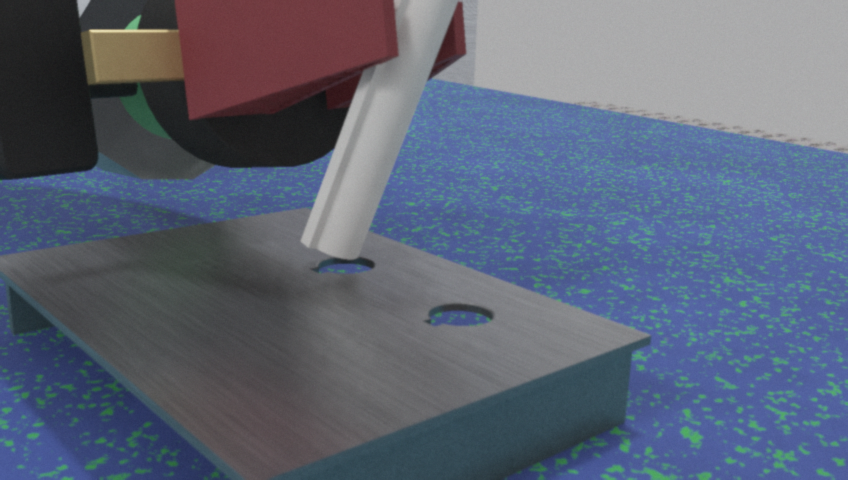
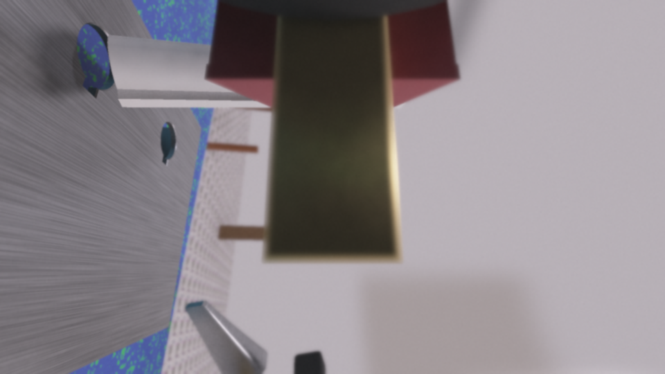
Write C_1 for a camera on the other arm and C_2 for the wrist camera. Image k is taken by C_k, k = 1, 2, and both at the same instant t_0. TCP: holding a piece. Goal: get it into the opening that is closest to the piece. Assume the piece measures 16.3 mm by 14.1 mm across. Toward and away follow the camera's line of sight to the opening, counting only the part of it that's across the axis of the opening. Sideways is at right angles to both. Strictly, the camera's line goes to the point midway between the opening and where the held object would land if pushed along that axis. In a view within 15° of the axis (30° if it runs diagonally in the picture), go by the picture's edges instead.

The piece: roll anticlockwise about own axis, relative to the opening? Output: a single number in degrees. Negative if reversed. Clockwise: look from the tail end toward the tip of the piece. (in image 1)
3
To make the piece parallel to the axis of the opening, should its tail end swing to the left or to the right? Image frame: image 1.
left
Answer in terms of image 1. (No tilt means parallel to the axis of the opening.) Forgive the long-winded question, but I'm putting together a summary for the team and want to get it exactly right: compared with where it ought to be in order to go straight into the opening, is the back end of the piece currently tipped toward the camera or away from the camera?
Toward
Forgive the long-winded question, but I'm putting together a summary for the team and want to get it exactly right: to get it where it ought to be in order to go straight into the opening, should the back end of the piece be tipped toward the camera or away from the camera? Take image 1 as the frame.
Away
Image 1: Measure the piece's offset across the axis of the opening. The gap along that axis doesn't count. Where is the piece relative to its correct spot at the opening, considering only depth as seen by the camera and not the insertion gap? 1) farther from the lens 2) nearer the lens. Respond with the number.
2
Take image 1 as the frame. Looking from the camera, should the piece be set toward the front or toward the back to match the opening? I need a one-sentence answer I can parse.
It should be set toward the back.
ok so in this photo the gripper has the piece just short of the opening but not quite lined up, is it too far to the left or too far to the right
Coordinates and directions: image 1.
too far to the left
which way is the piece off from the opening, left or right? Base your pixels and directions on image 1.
left
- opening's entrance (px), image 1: [346, 264]
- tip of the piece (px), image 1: [332, 246]
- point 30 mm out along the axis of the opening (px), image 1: [346, 150]
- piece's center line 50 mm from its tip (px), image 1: [402, 63]
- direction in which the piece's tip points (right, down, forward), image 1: [-0.37, 0.89, 0.26]
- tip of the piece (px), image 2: [117, 68]
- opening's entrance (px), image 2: [100, 58]
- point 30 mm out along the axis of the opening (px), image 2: [228, 73]
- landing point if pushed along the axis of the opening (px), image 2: [93, 65]
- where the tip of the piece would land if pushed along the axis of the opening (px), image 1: [332, 265]
